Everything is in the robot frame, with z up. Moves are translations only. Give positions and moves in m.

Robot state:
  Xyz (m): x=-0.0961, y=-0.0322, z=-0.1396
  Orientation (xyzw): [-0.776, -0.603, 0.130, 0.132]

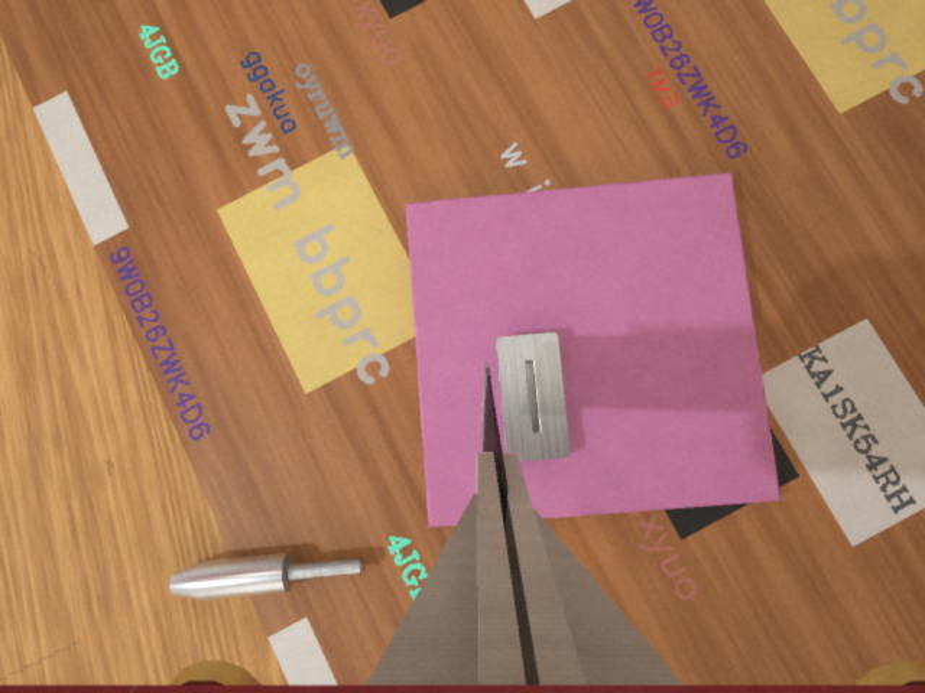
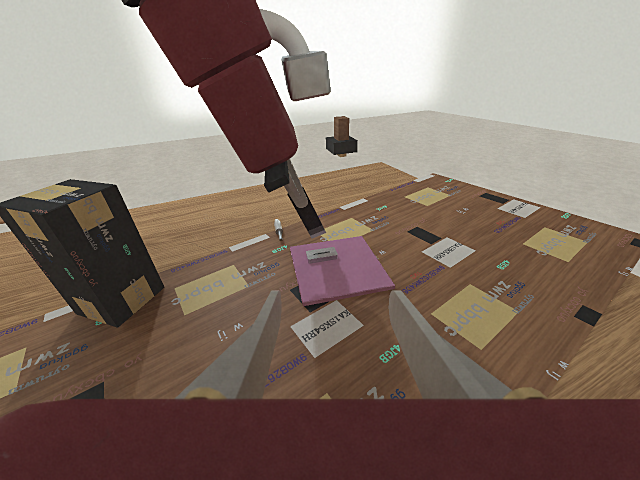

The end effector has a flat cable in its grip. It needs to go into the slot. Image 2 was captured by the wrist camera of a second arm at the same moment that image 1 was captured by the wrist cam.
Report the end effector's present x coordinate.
-0.0961 m

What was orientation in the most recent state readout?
[-0.776, -0.603, 0.130, 0.132]
